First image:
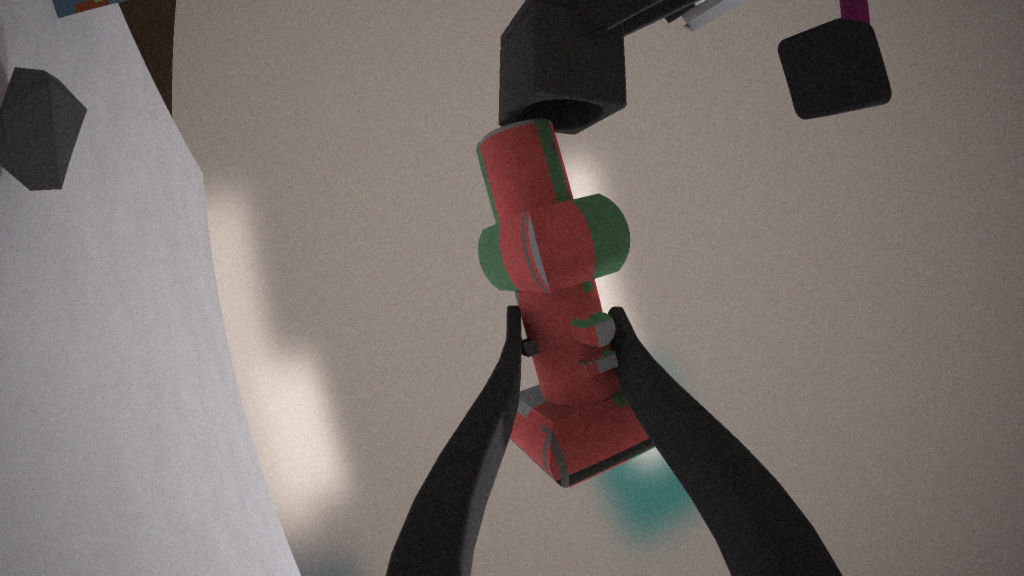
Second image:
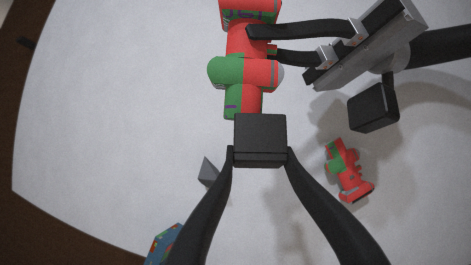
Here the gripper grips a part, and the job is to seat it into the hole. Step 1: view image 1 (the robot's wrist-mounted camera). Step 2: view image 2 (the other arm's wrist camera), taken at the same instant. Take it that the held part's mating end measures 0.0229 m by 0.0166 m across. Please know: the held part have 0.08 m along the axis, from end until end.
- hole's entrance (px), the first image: (558, 116)
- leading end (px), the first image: (512, 134)
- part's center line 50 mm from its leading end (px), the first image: (566, 336)
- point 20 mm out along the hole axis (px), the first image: (558, 202)
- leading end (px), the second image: (242, 120)
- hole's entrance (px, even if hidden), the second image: (258, 120)
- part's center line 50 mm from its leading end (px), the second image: (247, 42)
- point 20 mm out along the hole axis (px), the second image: (258, 89)
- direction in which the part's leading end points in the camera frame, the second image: [-0.07, 1.00, -0.03]
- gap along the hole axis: 2.9 mm
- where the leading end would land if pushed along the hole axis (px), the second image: (242, 124)
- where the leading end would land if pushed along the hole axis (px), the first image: (512, 122)
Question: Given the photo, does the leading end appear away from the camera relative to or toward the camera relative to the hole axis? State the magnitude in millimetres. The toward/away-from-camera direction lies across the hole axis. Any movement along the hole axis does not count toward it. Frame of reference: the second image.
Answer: away, 7.4 mm
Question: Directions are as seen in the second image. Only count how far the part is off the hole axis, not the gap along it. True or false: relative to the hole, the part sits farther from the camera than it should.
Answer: True
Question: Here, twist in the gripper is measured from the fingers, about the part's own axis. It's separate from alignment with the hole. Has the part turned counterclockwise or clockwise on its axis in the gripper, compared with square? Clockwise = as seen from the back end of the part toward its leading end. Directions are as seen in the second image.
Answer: clockwise
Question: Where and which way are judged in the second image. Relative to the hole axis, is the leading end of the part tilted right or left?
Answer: left
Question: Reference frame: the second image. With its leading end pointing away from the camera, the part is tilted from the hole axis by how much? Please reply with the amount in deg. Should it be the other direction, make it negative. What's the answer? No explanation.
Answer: 16
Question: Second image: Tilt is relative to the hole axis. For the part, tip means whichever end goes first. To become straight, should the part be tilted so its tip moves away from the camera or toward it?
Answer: It should be tilted so its tip moves toward the camera.
